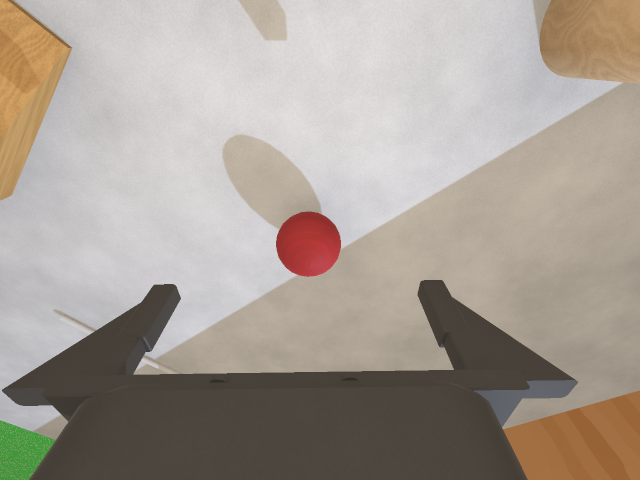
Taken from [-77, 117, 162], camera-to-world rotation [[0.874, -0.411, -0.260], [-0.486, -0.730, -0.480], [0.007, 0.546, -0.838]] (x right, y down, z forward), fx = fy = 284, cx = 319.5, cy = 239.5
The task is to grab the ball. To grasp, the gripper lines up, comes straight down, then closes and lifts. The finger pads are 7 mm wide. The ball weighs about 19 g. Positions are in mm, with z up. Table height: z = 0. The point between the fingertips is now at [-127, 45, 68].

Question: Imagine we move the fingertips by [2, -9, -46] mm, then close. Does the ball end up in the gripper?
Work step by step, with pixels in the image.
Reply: Open fingertips: [224, 246] and [403, 243]
Their height above the table: 23 mm
Way in: clear.
The fingers overlap it by 16 mm from their tips.
Width at the pads: 37 mm
Once gripped, the pads press on it about 10° from head-on.
Weight: about 19 g
Center of mass: [308, 244], 2 mm horizontally from the middle of where it's gripped
The pads can hold that.
Answer: Yes.
